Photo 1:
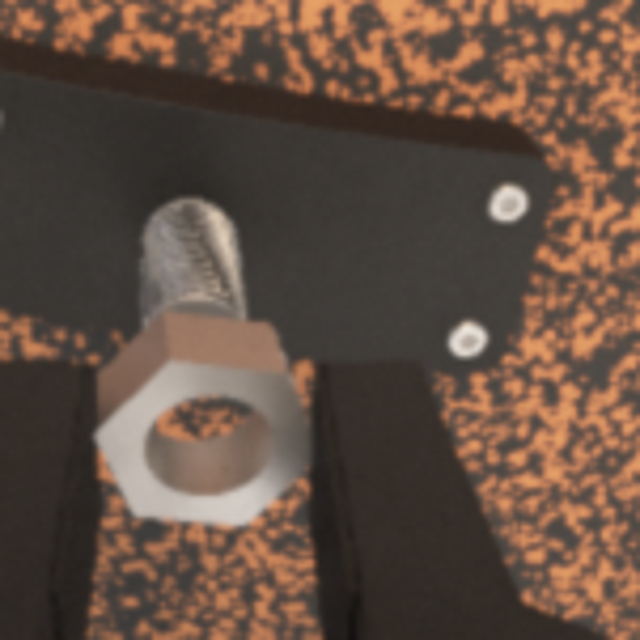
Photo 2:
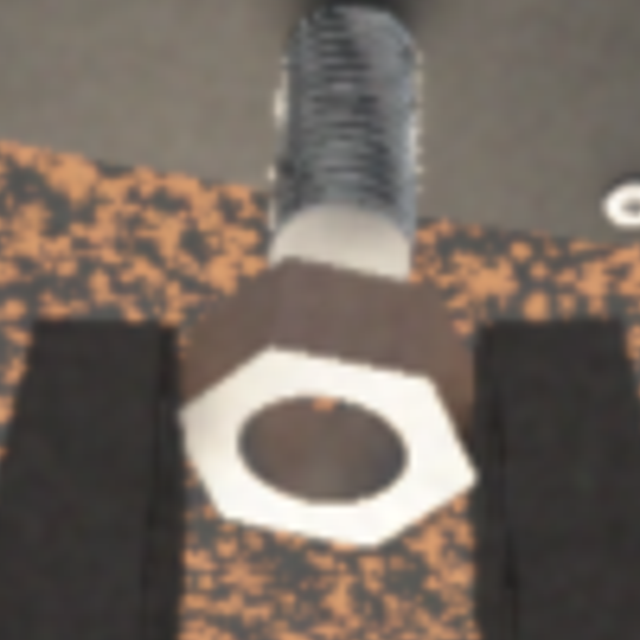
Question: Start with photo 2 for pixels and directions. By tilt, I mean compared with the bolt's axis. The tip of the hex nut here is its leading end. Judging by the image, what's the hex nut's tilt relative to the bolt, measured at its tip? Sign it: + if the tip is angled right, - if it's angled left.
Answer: 3.9°
